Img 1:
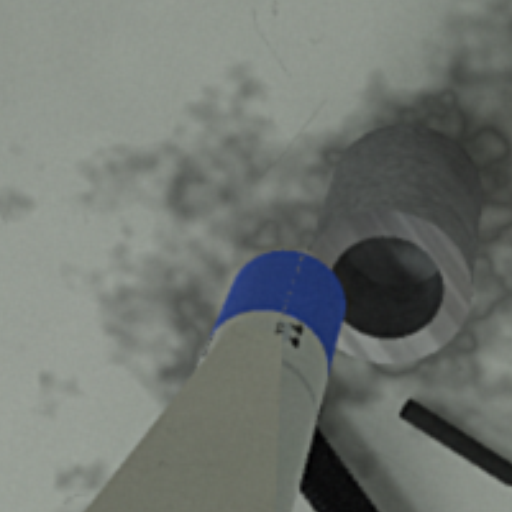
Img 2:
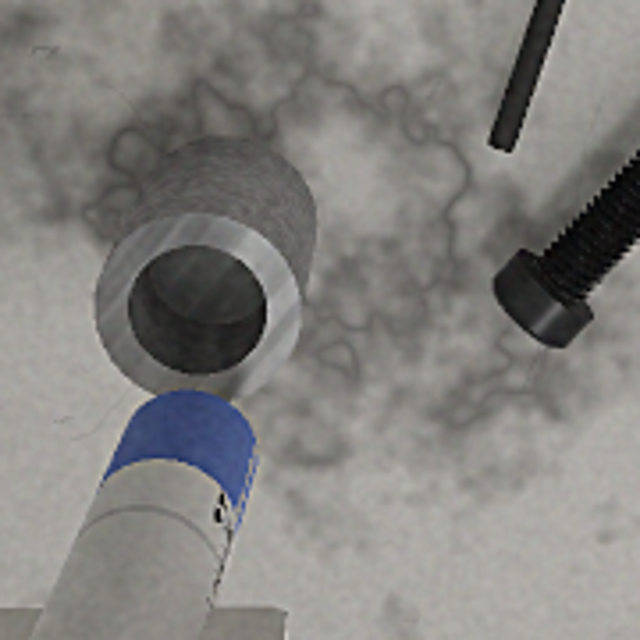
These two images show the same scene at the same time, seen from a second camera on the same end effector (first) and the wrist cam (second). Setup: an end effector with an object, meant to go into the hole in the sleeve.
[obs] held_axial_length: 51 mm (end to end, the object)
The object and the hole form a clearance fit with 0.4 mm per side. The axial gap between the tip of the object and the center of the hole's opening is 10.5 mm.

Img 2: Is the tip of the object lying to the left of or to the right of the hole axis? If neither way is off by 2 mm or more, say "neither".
right

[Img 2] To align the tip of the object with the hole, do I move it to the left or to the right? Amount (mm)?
left, 4 mm

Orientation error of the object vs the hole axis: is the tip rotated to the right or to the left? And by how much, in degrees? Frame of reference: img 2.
right, 2°

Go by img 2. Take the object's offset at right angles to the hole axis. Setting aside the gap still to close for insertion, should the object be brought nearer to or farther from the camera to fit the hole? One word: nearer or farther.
nearer

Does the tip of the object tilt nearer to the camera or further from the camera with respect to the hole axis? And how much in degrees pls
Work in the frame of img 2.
nearer, 1°
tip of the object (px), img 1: [287, 301]
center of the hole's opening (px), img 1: [386, 288]
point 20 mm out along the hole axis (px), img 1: [368, 368]
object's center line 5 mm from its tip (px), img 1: [281, 320]
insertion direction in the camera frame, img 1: [0.01, -0.32, 0.95]
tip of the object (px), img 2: [190, 450]
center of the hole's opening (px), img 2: [197, 310]
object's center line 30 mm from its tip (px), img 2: [136, 598]
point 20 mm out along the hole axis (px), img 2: [173, 385]
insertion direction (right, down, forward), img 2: [-0.04, -0.28, 0.96]
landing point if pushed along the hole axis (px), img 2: [202, 408]
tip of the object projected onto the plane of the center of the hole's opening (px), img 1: [301, 262]

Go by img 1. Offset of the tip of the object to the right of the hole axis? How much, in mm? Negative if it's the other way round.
-12
